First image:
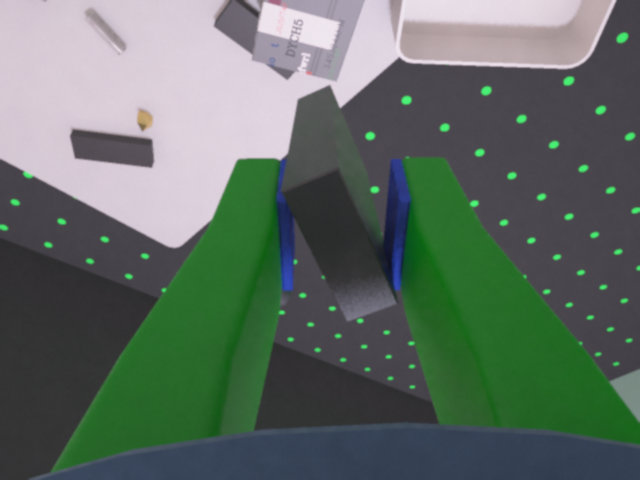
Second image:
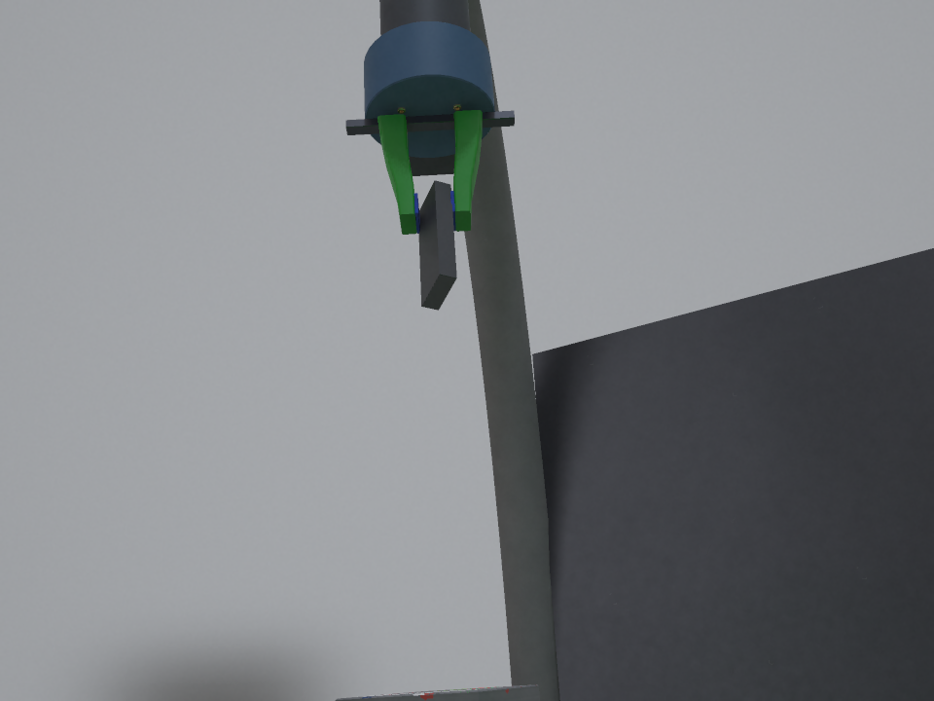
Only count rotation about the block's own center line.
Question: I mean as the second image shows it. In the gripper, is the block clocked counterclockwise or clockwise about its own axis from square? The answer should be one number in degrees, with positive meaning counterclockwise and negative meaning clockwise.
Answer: -23
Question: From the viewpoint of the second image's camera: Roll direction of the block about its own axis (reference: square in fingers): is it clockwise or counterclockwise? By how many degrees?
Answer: clockwise, 23 deg
